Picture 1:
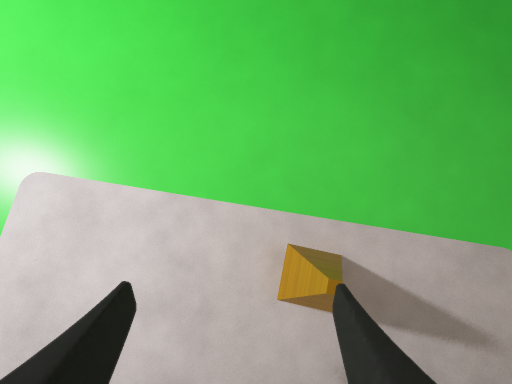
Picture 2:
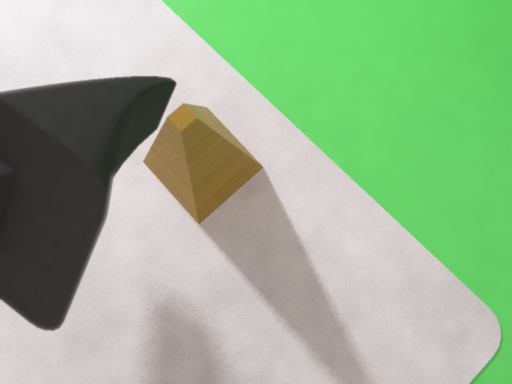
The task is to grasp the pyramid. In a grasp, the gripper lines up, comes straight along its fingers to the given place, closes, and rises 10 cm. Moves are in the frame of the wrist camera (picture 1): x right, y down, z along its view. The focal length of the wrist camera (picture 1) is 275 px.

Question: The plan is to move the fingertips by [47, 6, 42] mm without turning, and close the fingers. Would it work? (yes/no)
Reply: yes

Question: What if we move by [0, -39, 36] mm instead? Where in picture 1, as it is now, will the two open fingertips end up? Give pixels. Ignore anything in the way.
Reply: [161, 204] and [316, 205]

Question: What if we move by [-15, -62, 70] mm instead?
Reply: [157, 168] and [284, 169]

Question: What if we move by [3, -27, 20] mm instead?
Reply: [157, 227] and [329, 229]

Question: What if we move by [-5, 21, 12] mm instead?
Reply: [134, 328] and [316, 331]
